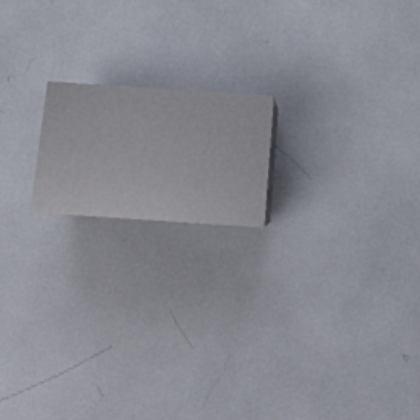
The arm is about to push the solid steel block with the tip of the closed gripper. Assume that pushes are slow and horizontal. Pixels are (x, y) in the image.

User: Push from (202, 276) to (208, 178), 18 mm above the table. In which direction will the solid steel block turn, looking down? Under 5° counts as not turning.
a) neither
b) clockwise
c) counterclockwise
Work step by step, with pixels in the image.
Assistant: In the image, it goes mostly up.
The center of mass is at (165, 156).
The push's line passes right of the center of mass.
Pushing up, right of the center of mass, turns it counterclockwise.
Answer: c
